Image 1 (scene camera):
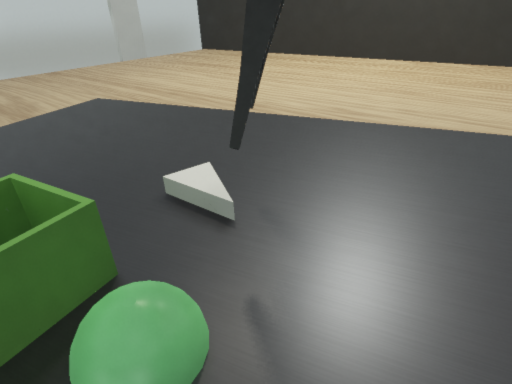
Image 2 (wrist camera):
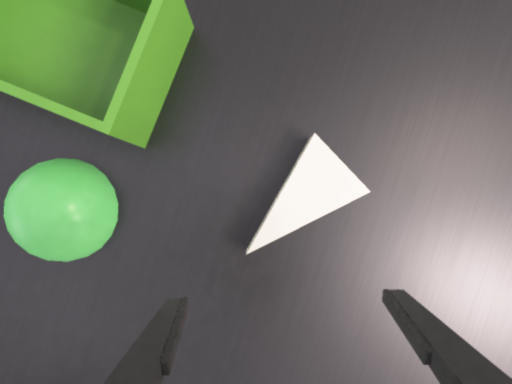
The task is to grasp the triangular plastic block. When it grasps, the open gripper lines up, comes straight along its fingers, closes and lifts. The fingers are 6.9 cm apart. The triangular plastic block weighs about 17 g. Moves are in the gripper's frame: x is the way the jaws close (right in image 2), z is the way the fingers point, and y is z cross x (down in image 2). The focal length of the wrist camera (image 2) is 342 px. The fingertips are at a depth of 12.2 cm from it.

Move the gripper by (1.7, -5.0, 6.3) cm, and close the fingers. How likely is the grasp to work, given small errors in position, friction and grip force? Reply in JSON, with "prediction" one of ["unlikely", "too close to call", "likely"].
{"prediction": "unlikely"}

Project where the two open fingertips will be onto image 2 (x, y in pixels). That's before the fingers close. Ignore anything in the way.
(236, 138) and (375, 133)

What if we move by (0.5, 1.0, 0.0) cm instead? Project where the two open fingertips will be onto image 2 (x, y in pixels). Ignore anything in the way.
(204, 325) and (393, 318)

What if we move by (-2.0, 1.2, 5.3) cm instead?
(169, 264) and (303, 259)
